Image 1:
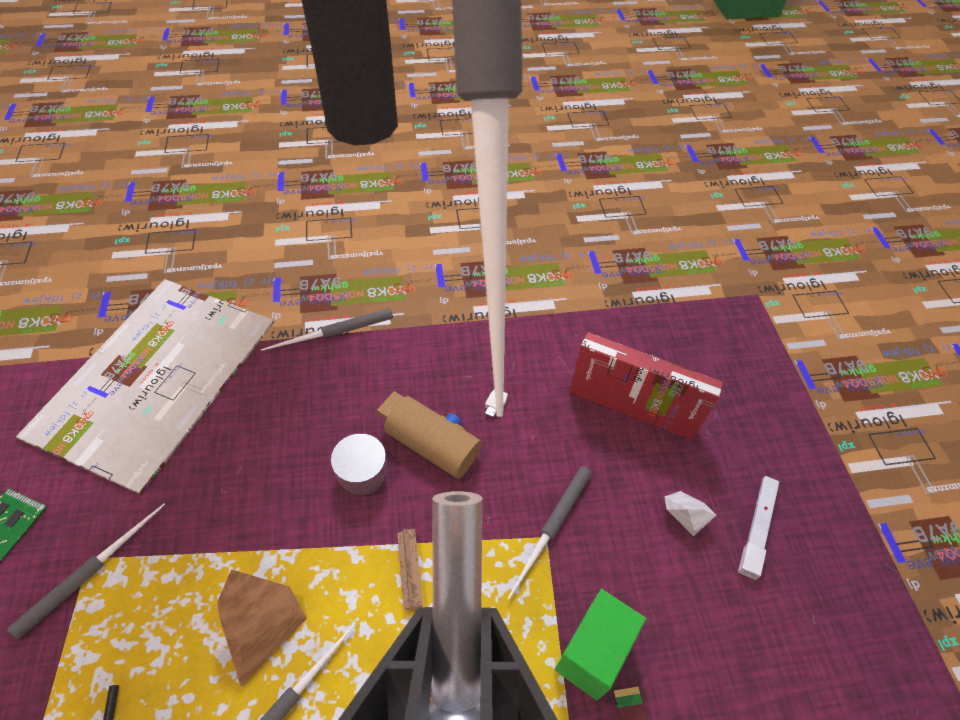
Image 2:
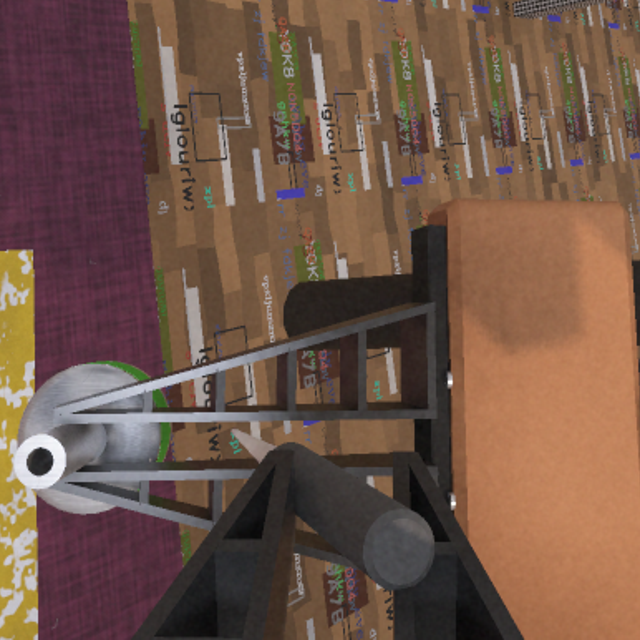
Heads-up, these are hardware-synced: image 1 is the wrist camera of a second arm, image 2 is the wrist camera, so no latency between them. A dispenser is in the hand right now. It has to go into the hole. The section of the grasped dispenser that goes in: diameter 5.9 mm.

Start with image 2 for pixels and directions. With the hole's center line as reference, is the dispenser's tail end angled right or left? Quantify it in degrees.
16° right

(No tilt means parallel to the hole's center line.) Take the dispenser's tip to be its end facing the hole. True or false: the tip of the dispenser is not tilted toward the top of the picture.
False

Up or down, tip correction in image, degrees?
Down 2°

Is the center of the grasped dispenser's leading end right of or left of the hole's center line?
Right

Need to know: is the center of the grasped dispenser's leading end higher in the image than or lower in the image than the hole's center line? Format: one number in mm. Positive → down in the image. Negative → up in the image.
-10
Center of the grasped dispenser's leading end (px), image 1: [499, 415]
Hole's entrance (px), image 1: [457, 498]
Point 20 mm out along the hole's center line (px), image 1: [457, 422]
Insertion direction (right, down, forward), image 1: [-0.01, 1.00, 0.07]
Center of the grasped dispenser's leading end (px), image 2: [233, 431]
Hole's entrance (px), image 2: [40, 461]
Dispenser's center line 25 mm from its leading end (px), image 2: [256, 447]
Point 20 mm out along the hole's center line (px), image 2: [18, 472]
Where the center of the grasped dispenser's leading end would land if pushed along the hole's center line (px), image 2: [243, 419]
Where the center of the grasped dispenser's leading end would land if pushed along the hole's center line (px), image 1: [498, 577]

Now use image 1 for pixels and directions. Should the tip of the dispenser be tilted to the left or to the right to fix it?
The tip should be tilted to the left.

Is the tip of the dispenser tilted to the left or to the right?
The tip is tilted to the right.
